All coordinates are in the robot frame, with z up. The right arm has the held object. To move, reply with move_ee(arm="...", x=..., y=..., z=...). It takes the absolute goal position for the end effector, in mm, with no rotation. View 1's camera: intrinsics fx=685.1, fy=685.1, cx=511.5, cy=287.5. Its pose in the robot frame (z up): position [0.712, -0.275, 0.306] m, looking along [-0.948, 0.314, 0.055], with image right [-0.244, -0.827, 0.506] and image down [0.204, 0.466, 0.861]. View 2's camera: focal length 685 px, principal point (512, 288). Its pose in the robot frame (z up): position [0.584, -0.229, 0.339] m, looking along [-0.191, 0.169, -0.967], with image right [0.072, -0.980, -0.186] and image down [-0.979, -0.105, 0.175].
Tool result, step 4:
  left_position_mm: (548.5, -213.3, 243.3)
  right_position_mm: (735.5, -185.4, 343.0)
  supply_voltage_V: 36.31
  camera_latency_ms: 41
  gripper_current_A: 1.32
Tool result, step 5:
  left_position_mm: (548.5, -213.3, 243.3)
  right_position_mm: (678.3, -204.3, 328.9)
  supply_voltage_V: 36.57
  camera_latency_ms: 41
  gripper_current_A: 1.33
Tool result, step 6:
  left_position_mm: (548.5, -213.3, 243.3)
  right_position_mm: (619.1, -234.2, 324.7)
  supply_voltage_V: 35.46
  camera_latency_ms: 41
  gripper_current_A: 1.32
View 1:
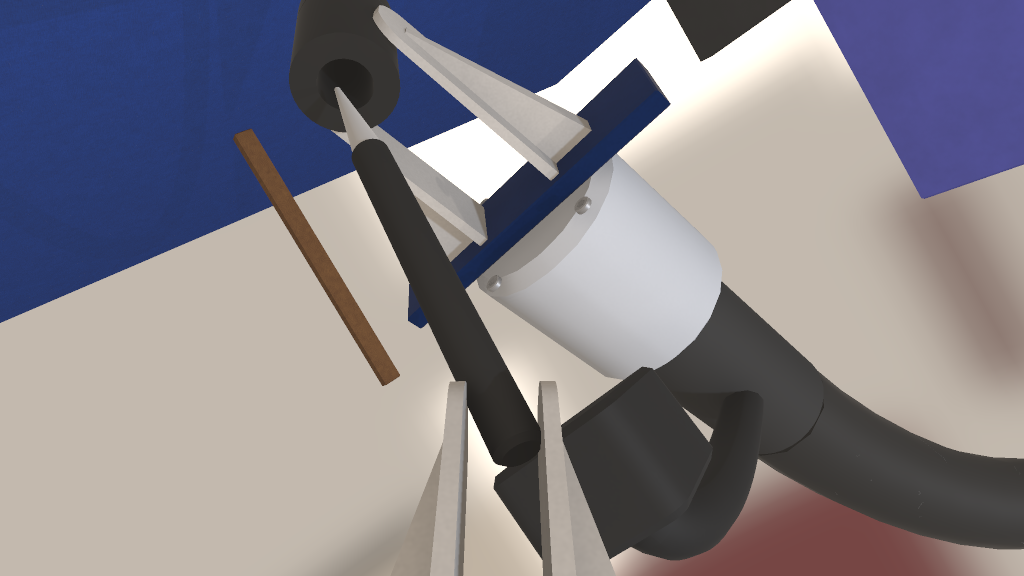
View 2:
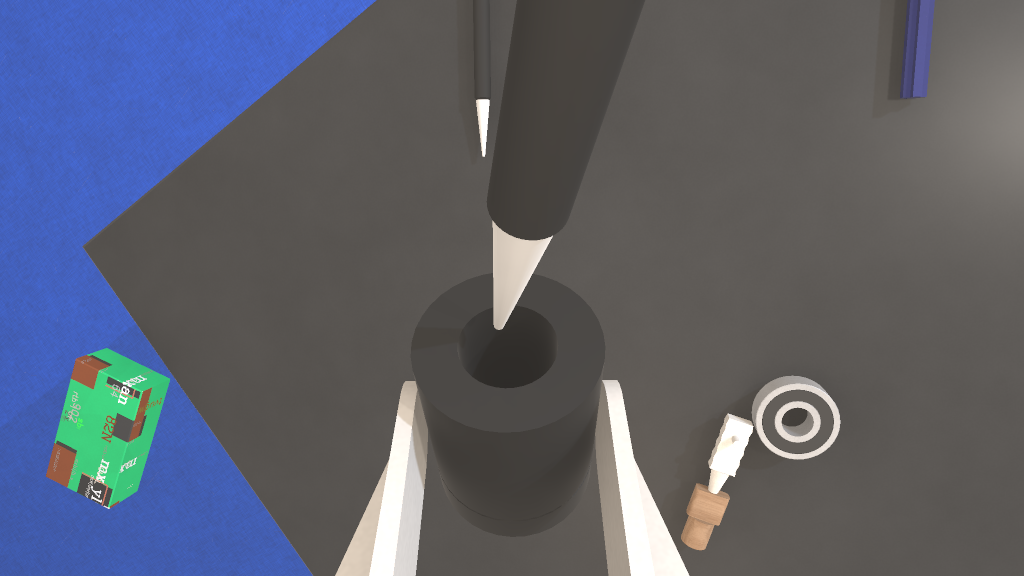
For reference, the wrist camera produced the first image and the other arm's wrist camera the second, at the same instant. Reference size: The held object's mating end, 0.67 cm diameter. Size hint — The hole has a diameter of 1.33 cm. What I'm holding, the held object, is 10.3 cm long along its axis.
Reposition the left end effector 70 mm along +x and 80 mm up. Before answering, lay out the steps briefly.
Now at (548.5, -213.3, 243.3)
Move by (70.0, 0.0, 80.0)
x: 548.5 + 70.0 = 618.5
y: -213.3 + 0.0 = -213.3
z: 243.3 + 80.0 = 323.3
Final answer: move_ee(arm="left", x=618.5, y=-213.3, z=323.3)
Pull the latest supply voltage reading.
35.46 V
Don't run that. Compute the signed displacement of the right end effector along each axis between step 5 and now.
(-59.2, -29.9, -4.2)
